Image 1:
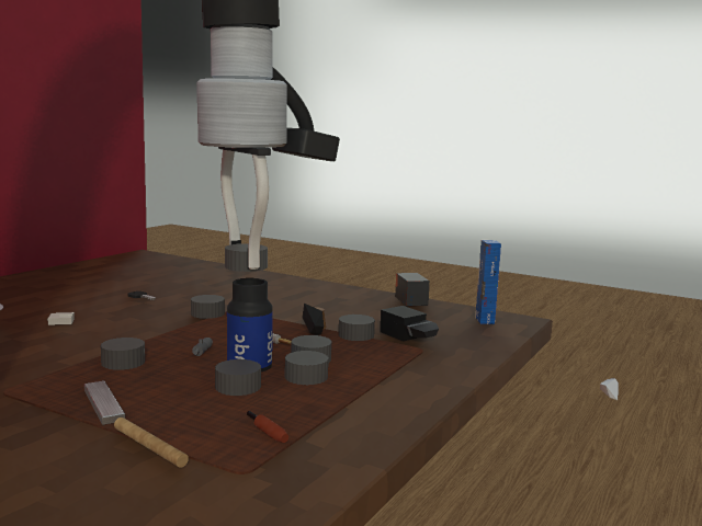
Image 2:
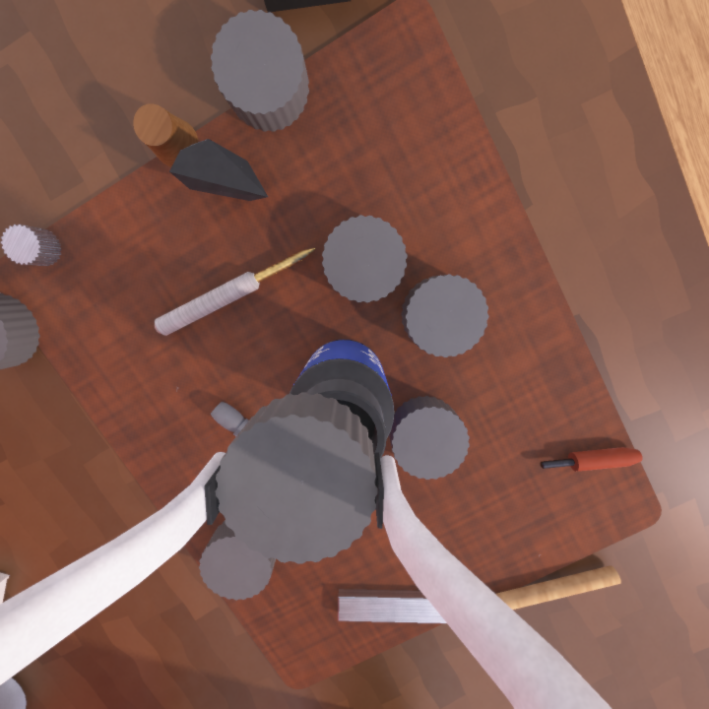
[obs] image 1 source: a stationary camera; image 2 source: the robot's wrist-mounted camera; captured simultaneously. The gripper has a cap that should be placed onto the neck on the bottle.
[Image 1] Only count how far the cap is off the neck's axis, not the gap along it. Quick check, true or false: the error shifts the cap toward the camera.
False
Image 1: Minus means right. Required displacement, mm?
-3.7 mm
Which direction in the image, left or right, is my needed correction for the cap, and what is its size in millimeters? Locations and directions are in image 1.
Right, 3.7 mm
